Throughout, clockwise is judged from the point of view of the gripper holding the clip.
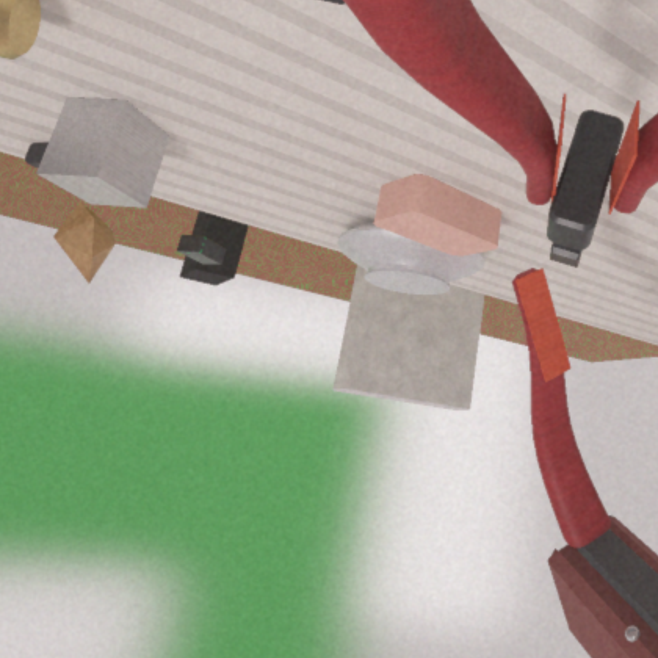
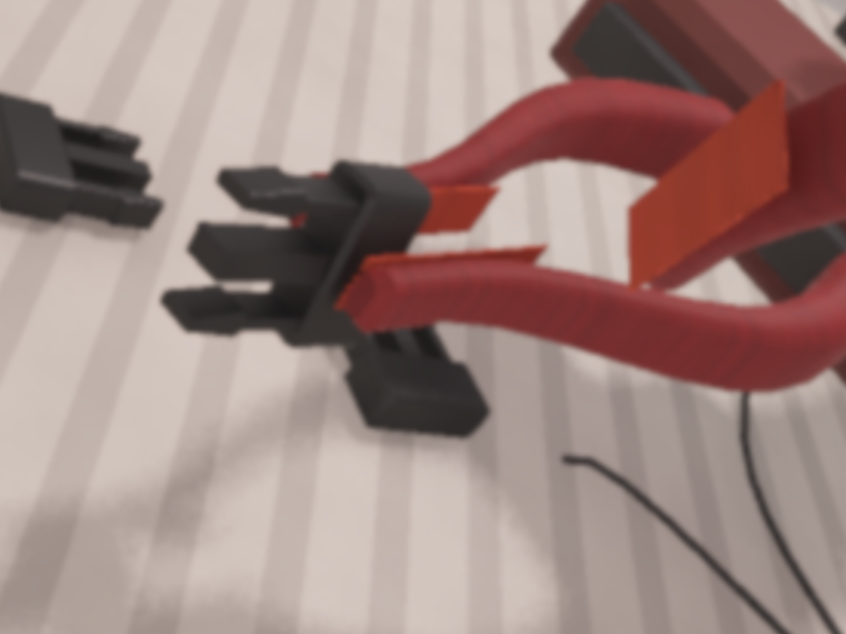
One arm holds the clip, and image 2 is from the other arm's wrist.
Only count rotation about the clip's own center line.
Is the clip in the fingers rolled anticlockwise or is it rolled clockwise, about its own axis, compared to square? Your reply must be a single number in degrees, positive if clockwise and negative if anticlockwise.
12
